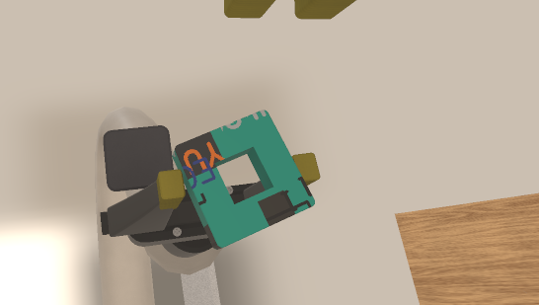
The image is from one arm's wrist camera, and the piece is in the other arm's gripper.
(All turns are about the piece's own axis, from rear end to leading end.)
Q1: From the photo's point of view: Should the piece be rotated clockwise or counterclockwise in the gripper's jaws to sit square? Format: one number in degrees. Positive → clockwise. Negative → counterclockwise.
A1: 16
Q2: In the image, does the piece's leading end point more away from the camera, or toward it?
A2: Toward
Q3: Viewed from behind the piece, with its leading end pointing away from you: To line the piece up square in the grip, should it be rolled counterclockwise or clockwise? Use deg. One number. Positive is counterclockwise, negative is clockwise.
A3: 16
